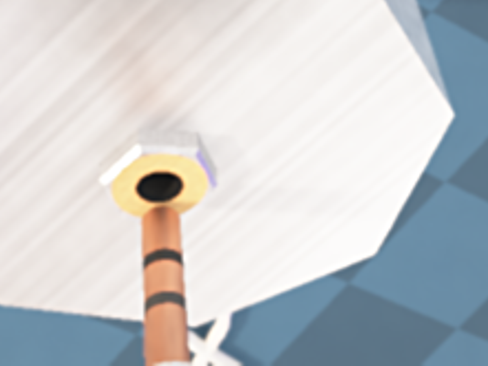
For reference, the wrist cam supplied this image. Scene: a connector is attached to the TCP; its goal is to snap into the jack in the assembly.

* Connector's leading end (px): [160, 214]
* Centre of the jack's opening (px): [159, 186]
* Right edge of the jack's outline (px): [184, 184]
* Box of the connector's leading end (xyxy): [146, 205, 174, 223]
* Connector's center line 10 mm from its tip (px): [166, 333]
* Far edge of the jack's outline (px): [160, 203]
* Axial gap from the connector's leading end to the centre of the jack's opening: 0 mm
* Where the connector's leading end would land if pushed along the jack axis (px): [160, 212]
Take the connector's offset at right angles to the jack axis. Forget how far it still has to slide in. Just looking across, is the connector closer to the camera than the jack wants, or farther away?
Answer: farther away
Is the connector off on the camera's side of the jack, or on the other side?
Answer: the other side
